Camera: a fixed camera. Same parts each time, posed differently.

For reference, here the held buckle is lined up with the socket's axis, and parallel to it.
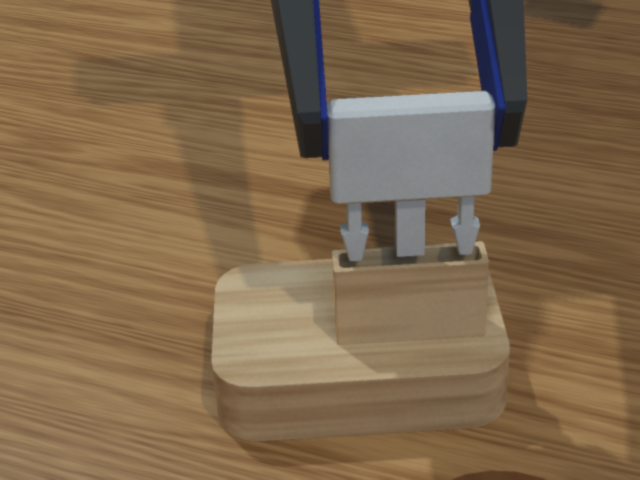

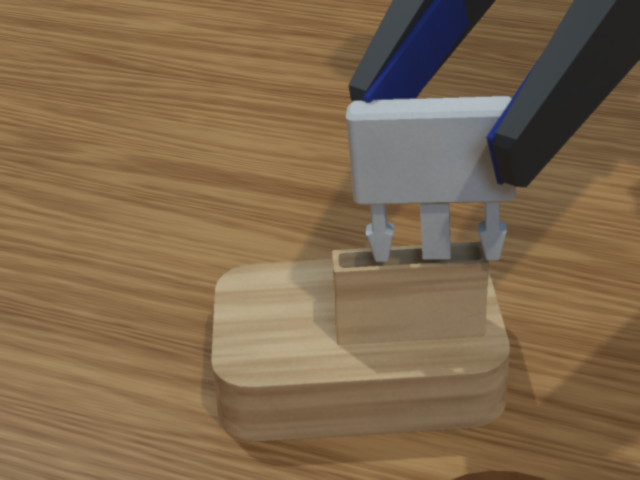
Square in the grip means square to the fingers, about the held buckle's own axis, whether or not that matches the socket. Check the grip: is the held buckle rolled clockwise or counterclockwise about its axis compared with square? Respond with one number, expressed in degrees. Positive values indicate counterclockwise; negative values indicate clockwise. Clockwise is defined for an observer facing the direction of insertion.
30.7
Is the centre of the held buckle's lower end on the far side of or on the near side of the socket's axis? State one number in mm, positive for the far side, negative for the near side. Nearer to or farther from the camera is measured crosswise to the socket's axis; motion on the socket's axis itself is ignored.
-1.3
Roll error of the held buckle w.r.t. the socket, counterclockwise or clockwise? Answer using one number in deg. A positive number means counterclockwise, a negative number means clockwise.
-8.7
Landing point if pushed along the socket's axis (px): (436, 260)

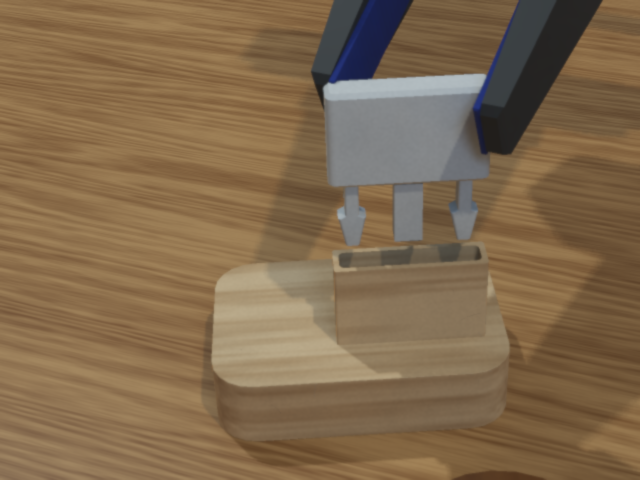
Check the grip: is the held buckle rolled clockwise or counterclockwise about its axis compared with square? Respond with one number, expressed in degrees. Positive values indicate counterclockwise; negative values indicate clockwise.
28.8
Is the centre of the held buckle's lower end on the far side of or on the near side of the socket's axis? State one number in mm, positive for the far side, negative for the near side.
0.3
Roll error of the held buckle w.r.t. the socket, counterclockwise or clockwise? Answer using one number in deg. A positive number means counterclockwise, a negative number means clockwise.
0.0
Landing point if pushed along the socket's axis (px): (407, 255)

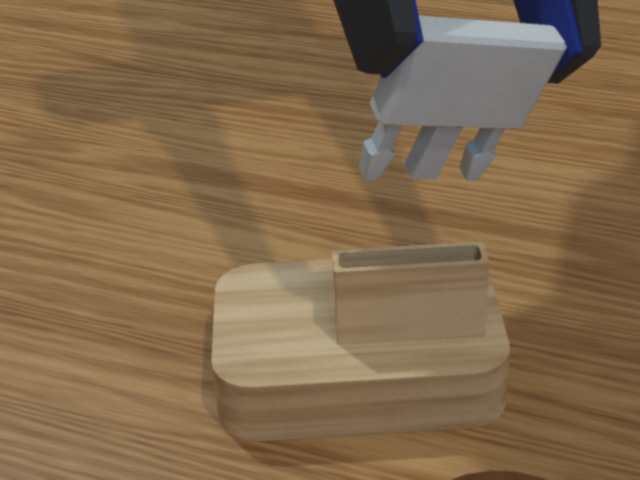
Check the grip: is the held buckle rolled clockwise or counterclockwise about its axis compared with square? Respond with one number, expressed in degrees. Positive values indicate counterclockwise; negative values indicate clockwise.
0.0
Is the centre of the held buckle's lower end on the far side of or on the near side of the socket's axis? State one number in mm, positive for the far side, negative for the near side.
-1.9
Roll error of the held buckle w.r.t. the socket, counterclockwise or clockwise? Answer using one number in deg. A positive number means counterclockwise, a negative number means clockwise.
17.7
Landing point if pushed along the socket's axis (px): (418, 261)
